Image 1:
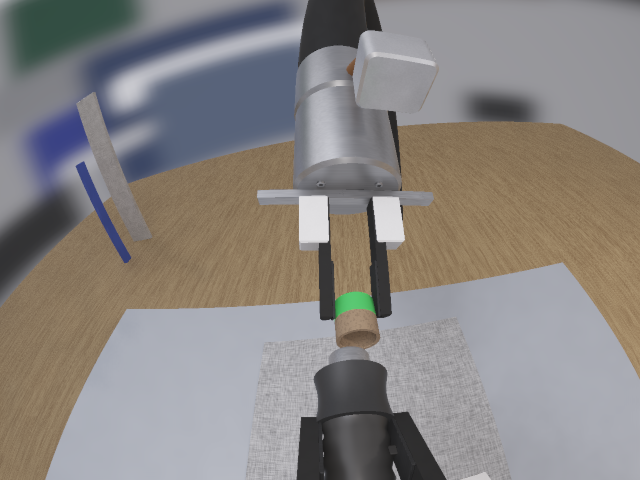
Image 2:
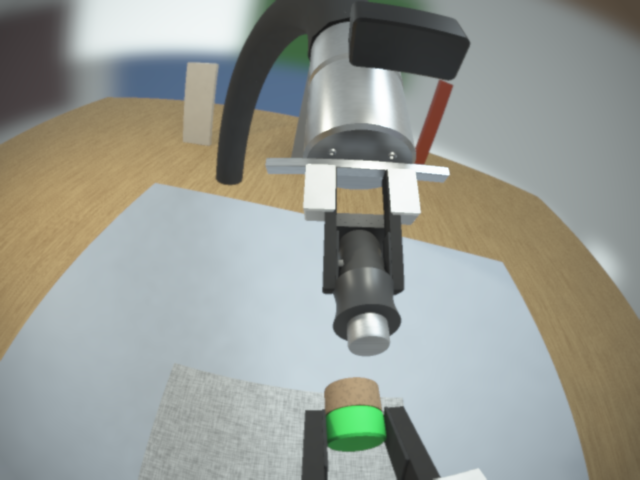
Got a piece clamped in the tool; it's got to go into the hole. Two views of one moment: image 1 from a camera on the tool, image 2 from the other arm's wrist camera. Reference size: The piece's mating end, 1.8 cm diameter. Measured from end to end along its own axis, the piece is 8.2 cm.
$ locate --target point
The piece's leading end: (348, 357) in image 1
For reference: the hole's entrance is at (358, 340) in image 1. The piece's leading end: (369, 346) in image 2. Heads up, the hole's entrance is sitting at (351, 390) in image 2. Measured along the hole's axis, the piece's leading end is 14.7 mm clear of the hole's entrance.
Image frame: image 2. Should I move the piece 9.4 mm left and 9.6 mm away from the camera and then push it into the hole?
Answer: Not yet. Tilt the piece's back end 3 degrees left and 7 degrees away from the camera, pivoting on its leading end. Then make that move, and slide it straight in.
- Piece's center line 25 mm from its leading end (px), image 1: (353, 408)
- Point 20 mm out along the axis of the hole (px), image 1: (363, 376)
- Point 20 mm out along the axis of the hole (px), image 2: (348, 353)
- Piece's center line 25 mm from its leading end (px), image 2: (364, 301)
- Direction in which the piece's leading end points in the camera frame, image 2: [-0.03, 0.61, -0.79]
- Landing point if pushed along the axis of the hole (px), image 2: (373, 376)
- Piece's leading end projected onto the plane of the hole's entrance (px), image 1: (345, 329)

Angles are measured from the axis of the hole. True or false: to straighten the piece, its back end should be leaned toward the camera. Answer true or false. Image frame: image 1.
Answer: false
